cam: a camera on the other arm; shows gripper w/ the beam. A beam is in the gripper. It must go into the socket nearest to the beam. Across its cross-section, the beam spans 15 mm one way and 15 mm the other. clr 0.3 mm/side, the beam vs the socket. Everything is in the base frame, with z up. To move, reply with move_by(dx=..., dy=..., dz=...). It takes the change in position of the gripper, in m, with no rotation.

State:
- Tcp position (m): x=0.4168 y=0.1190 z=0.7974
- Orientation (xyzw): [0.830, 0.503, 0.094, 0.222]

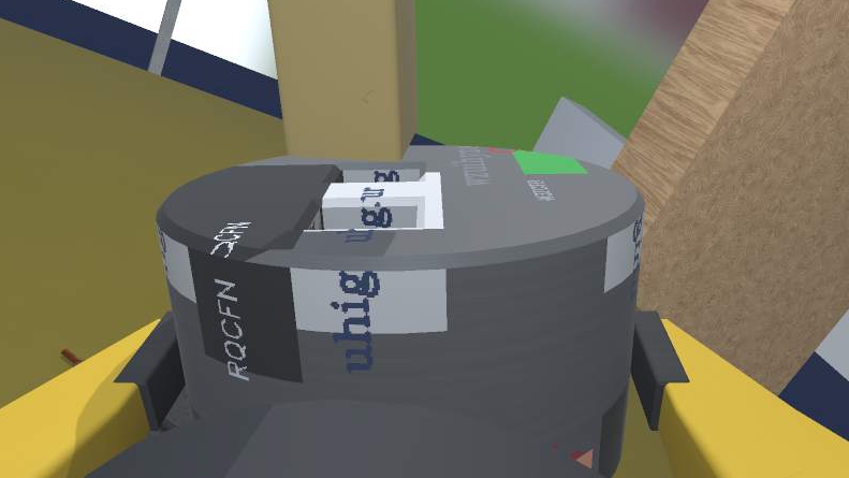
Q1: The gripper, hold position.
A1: move_by(dx=0.0000, dy=0.0000, dz=0.0000)

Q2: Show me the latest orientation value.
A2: [0.830, 0.503, 0.094, 0.222]
